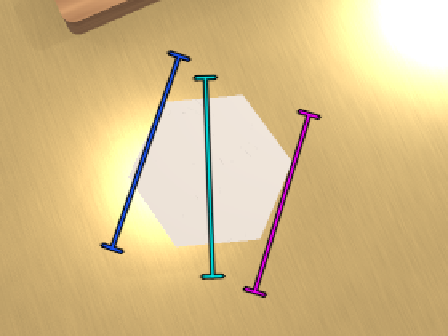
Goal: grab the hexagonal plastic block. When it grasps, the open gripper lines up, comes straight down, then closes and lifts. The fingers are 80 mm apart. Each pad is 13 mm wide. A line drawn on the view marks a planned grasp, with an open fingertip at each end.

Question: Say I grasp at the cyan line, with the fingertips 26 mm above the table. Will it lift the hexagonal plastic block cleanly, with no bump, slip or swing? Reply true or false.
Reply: true
